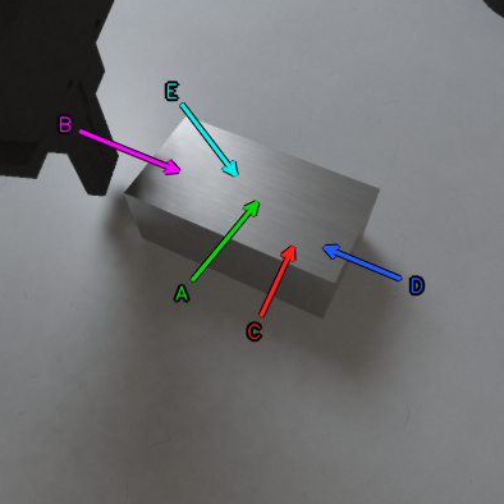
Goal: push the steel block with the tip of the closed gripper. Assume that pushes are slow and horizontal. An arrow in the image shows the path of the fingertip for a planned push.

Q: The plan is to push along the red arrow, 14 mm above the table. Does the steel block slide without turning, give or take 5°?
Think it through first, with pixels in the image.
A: The push goes from [261, 315] to [292, 248].
In the image, it goes mostly up.
The center of mass is at [253, 215].
The push's line passes right of the center of mass.
Pushing up, right of the center of mass, turns it counterclockwise.
Answer: No
